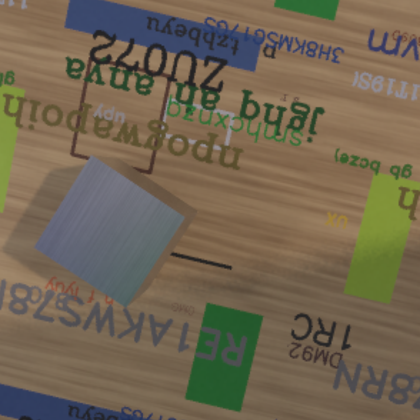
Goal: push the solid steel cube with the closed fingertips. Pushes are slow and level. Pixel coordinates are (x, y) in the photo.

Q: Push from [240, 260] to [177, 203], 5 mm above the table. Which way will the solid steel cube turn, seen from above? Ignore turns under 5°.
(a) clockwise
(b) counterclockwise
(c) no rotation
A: b
